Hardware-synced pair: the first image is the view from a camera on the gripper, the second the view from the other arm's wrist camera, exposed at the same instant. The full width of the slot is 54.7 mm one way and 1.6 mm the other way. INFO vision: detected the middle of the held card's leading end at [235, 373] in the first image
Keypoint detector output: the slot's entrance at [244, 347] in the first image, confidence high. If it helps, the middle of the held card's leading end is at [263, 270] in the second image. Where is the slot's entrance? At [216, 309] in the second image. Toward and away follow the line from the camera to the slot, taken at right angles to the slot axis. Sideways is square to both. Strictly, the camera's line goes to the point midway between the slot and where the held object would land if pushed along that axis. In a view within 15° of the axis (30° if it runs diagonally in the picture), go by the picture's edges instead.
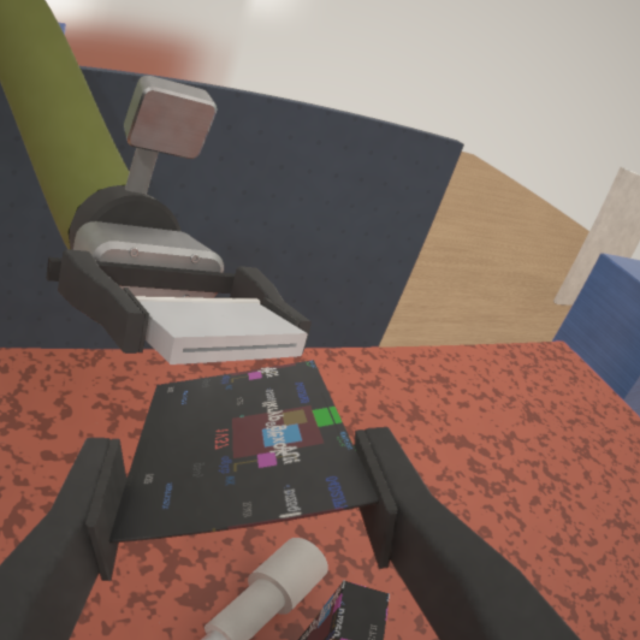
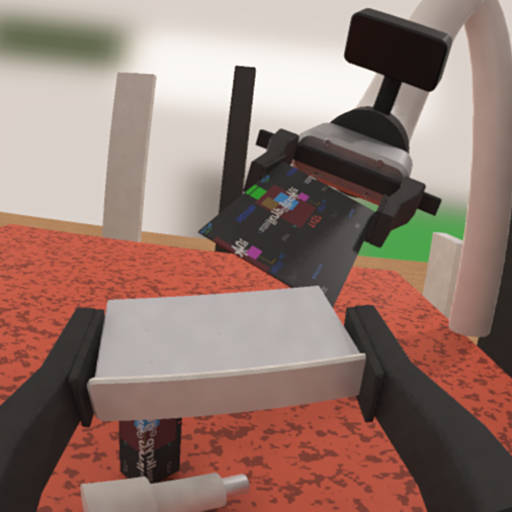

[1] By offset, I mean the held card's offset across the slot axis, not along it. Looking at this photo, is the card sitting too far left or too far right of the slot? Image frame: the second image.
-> It's sitting too far right.
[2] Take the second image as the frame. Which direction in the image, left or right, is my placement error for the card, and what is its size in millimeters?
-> Right, 18 mm
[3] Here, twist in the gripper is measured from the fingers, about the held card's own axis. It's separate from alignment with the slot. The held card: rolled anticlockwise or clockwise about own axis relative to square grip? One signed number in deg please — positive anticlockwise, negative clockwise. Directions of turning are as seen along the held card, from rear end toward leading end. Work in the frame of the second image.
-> +8
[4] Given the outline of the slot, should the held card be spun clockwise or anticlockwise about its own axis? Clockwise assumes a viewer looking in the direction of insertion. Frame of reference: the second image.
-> clockwise
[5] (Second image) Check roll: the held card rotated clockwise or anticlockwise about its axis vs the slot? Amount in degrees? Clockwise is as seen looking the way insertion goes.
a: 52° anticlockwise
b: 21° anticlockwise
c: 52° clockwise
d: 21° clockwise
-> b
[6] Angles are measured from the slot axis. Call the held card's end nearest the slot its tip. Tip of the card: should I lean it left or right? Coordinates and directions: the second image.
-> Right.
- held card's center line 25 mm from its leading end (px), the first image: [236, 403]
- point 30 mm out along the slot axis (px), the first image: [292, 383]
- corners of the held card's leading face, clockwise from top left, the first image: [160, 383], [309, 360], [310, 362], [161, 386]
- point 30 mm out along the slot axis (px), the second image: [206, 263]
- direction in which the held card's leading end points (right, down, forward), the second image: [-0.39, 0.37, -0.84]
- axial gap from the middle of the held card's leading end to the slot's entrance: 21 mm
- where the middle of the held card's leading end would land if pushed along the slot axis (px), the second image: [276, 302]
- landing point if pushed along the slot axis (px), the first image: [203, 348]
